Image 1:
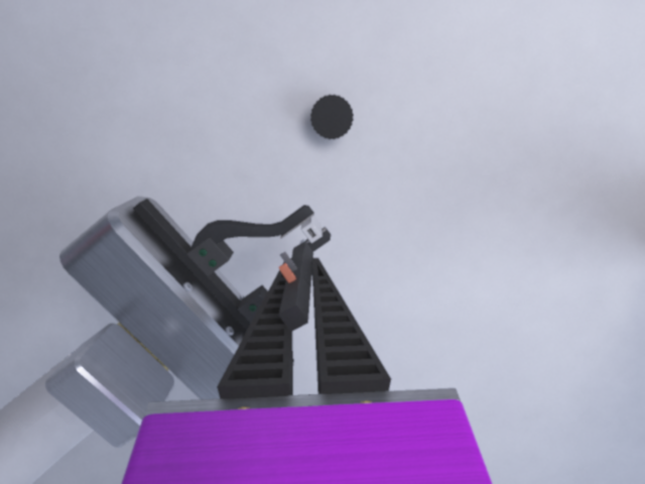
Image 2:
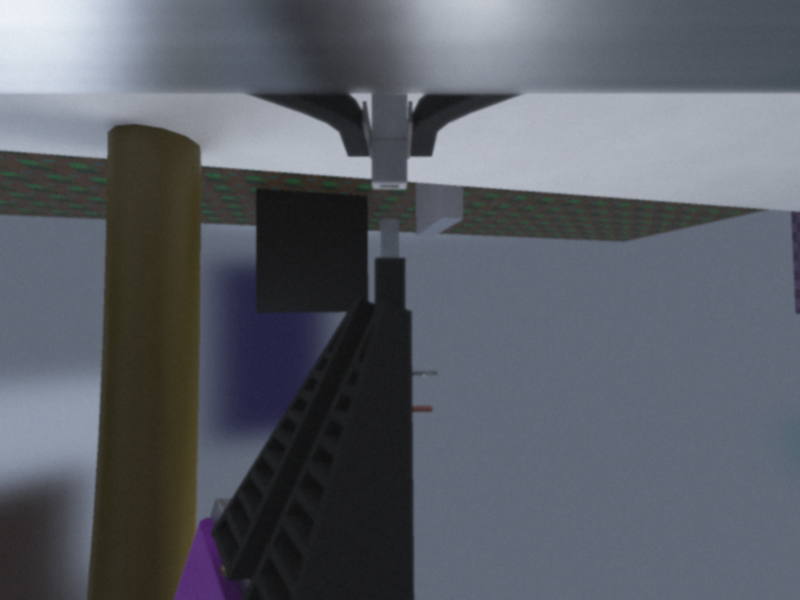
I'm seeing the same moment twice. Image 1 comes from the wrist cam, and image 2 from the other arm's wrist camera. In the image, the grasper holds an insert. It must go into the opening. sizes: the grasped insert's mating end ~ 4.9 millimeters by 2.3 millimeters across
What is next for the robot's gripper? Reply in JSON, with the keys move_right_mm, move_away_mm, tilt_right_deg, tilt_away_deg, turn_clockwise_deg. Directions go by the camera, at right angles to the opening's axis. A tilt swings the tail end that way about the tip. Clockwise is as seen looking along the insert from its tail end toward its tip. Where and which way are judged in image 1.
{"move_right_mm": 3.3, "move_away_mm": -2.5, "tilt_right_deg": 2, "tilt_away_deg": -1, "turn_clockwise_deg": -4}
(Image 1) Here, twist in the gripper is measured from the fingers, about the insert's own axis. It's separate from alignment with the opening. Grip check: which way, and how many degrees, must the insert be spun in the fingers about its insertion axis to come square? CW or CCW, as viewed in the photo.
CW 31°
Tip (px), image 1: (304, 243)
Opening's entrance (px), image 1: (311, 233)
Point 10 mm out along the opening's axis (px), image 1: (311, 238)
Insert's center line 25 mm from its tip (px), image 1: (301, 262)
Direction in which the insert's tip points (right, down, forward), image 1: [0.01, -0.34, 0.94]
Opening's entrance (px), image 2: (389, 186)
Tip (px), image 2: (389, 220)
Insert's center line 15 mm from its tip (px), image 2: (389, 275)
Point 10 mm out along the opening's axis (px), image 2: (389, 222)
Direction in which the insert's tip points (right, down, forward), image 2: [0.00, -1.00, 0.01]
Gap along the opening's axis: 10.1 mm
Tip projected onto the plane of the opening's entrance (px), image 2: (389, 182)
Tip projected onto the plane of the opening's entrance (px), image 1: (305, 237)
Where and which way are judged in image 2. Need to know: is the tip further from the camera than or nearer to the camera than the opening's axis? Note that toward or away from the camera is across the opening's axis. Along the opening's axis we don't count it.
Nearer
